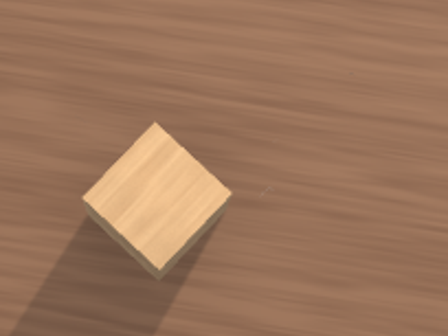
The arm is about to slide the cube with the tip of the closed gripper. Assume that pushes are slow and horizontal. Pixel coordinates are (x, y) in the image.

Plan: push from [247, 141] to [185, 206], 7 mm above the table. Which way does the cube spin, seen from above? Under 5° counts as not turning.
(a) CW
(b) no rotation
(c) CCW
a
